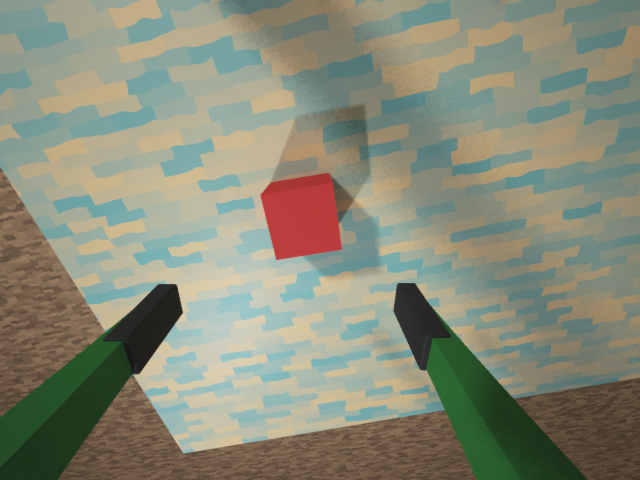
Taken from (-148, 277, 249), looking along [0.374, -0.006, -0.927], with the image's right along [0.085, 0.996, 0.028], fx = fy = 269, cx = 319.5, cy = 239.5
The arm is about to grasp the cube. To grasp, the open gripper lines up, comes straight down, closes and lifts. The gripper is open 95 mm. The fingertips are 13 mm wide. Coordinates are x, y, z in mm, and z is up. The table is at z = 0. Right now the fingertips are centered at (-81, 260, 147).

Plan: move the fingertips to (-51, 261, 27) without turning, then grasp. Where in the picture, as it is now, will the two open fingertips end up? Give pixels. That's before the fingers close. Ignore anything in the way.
(251, 249) and (357, 249)

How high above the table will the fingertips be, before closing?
27 mm

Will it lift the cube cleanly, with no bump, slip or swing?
No
